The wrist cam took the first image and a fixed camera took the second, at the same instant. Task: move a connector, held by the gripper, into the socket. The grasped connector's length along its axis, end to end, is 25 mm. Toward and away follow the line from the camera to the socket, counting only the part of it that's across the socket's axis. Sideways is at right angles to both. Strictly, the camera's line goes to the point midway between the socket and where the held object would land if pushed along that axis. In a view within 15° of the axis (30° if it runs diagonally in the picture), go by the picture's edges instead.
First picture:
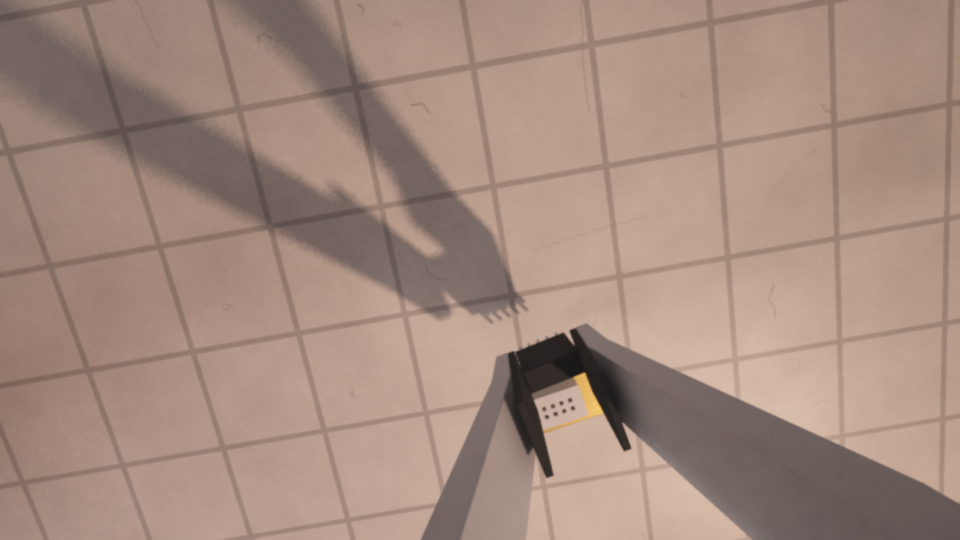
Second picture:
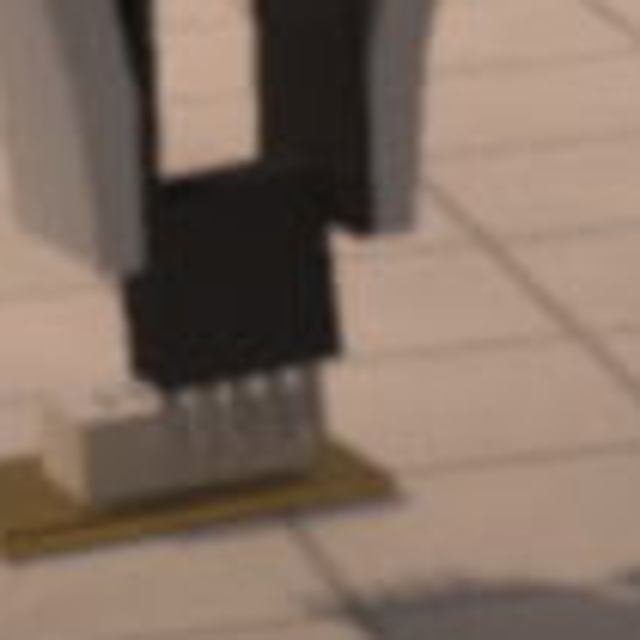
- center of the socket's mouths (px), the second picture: (171, 387)
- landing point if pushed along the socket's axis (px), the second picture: (246, 460)
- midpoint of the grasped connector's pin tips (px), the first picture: (539, 344)
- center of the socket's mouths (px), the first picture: (554, 410)
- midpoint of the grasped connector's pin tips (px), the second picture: (245, 441)
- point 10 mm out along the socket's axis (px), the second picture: (164, 286)
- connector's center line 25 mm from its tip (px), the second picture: (216, 178)
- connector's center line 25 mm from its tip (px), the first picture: (554, 372)
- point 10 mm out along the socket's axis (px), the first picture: (559, 423)
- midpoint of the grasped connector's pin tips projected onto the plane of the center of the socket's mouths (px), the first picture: (538, 343)
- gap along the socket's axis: 1.8 mm

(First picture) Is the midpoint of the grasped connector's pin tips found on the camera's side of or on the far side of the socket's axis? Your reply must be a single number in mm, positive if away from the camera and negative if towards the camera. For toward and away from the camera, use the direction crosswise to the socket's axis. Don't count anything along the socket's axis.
-27.6

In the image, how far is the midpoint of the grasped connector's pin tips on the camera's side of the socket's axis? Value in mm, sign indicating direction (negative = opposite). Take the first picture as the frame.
27.6
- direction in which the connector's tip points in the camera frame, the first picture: [-0.06, -0.17, 0.98]

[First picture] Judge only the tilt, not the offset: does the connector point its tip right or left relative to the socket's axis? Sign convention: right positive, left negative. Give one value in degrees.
-2

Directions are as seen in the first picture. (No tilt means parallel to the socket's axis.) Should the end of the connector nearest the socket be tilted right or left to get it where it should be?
right

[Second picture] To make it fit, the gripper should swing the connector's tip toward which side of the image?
Left

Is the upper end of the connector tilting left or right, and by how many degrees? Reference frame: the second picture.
Left, 2 degrees
